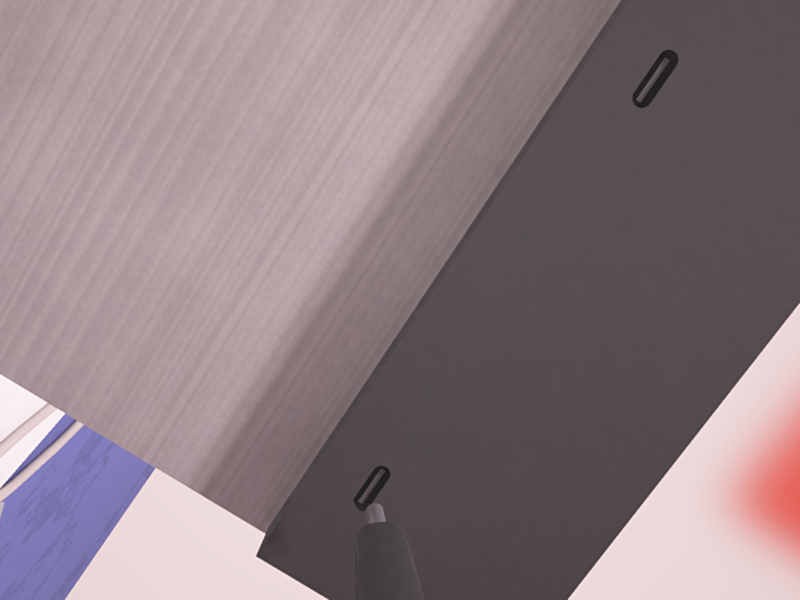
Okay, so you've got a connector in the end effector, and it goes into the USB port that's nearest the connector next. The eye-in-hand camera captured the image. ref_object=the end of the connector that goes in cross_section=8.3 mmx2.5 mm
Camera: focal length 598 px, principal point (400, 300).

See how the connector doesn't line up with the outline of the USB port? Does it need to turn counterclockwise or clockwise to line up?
clockwise
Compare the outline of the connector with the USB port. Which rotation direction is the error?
Counterclockwise
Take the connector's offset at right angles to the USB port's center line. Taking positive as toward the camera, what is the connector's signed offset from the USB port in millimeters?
-2.5 mm
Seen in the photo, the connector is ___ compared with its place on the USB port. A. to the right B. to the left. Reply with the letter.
A
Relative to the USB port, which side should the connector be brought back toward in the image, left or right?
Left
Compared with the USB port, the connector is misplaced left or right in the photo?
Right
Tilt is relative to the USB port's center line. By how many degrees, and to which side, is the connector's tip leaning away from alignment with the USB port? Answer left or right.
10 degrees, left
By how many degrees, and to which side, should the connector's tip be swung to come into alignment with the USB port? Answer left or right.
10 degrees, right
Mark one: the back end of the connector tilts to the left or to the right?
right
